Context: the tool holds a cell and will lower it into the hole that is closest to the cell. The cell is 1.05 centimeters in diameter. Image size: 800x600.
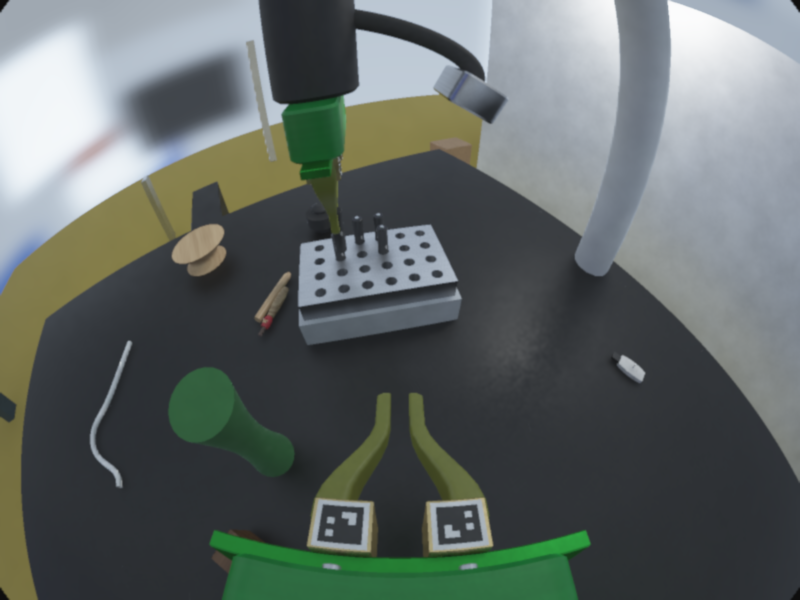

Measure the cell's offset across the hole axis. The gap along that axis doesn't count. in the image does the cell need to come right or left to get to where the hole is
left
